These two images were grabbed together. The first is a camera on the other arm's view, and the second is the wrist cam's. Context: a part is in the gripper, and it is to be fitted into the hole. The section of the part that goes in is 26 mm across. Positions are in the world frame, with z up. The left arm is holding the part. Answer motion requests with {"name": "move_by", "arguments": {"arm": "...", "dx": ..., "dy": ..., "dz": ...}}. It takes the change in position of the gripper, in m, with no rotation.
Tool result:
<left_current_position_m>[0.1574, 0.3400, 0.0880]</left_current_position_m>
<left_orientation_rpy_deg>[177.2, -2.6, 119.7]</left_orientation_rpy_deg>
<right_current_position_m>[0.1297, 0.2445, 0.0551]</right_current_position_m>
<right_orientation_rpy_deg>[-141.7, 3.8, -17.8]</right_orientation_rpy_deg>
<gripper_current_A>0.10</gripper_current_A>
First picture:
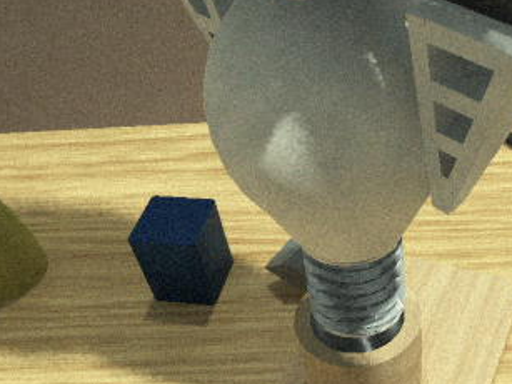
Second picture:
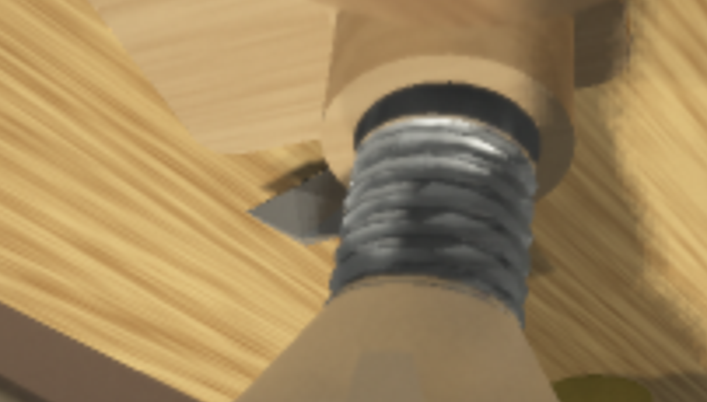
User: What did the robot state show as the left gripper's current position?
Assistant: [0.1574, 0.3400, 0.0880]

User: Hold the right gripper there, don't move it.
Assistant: {"name": "move_by", "arguments": {"arm": "right", "dx": 0.0000, "dy": 0.0000, "dz": 0.0000}}

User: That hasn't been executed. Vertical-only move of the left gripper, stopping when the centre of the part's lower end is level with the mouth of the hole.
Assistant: {"name": "move_by", "arguments": {"arm": "left", "dx": 0.0000, "dy": 0.0000, "dz": -0.0044}}
